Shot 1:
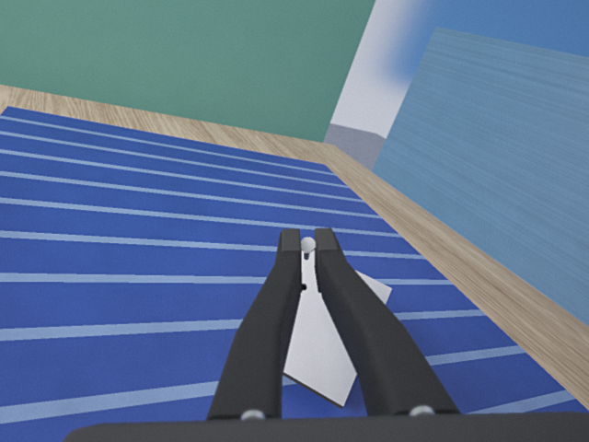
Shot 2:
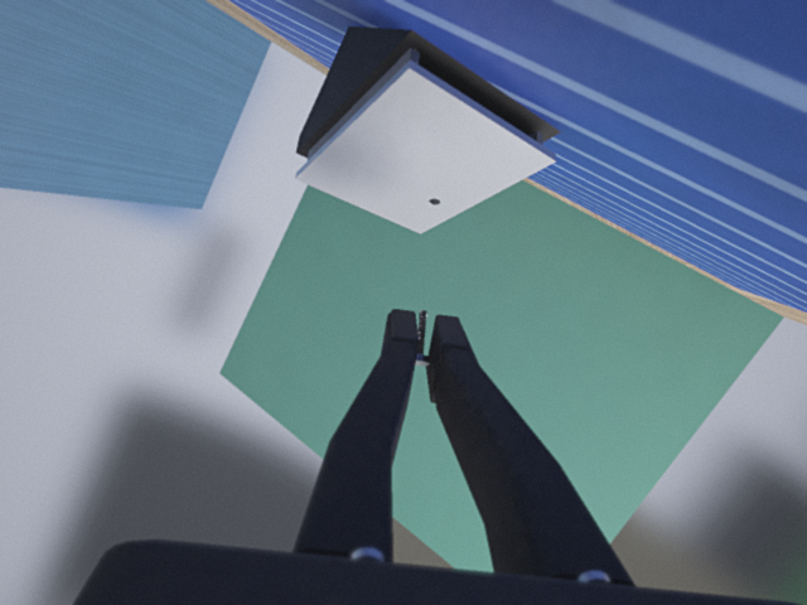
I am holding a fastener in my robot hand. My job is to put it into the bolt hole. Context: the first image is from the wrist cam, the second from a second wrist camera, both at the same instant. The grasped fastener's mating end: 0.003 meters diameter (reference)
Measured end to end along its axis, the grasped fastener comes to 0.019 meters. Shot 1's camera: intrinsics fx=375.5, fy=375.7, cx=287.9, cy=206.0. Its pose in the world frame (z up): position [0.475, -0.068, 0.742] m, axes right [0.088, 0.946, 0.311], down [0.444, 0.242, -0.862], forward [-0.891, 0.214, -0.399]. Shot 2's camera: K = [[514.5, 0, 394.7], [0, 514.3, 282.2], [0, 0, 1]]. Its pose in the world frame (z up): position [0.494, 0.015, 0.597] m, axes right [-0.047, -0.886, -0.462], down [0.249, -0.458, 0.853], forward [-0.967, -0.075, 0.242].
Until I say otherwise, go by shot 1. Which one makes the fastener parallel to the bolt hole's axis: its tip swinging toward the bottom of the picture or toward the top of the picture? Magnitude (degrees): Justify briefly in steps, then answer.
Tip at [306, 257]
10 mm back along its center line: [307, 251]
If it were straight, that would be at [307, 251]
The difference has a component of 0.0 px toward the top of the picture
At about 1.96 px/mm, that's 0.0 / 1.96 = 0.0 mm
Its back end leans asin(0.0 / 10) = 0° that way
=> 0°
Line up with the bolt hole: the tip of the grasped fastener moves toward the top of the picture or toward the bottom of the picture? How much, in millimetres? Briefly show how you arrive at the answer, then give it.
Tip at [306, 257], bolt hole at [303, 286]
Gap along the axis ≈ 43.3 mm
Pushed straight in, it lands at [303, 280]
Its miss has a component of 6.3 px toward the top of the picture
Scale that way ≈ 1.62 px/mm
Offset = 6.3 / 1.62 = 3.9 mm
=> 3.9 mm down
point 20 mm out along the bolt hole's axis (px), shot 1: [304, 277]
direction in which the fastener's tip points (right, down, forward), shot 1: [0.01, 0.45, 0.89]
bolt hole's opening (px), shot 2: [434, 202]
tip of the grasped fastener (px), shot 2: [423, 311]
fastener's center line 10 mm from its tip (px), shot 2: [421, 337]
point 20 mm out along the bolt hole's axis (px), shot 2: [430, 248]
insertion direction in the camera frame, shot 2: [0.10, -0.92, 0.38]
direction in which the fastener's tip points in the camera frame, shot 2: [0.10, -0.92, 0.38]
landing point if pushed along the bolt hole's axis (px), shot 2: [432, 207]
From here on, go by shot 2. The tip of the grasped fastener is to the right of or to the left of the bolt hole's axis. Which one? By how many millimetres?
0.8 mm left
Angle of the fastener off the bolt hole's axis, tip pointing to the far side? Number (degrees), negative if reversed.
0
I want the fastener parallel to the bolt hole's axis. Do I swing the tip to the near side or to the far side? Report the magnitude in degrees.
0°
